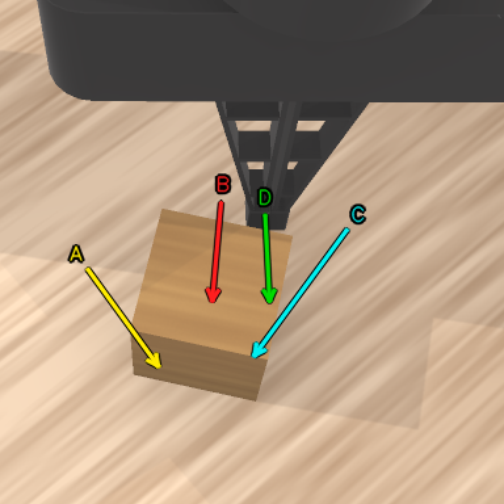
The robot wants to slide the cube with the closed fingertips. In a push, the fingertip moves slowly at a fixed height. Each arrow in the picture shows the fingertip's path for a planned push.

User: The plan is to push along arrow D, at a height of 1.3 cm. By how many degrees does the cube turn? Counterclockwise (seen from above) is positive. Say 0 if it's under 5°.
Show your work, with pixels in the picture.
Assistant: The push goes from (265, 215) to (269, 300).
In the picture, it goes mostly down.
The center of mass is at (210, 307). Projected to the push's height, it's at (209, 317).
The push's line passes right of the center of mass.
Pushing down, right of the center of mass, turns it clockwise.
Answer: -22
